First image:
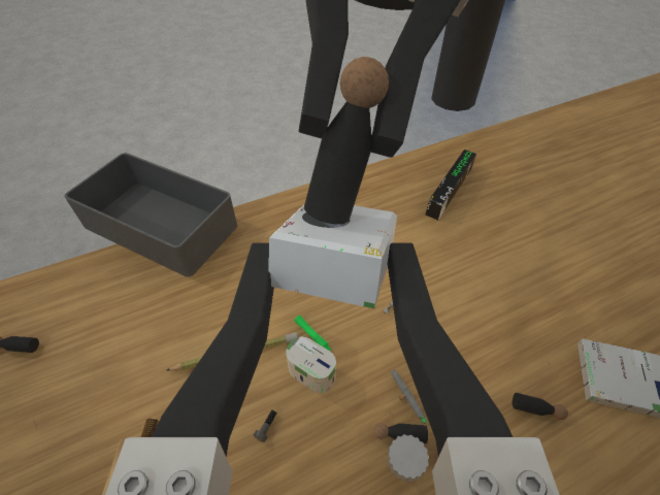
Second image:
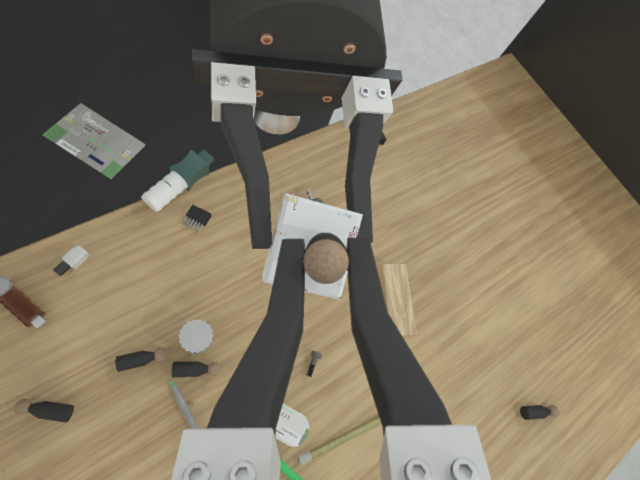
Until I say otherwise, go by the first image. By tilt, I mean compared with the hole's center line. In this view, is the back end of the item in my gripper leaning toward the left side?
No
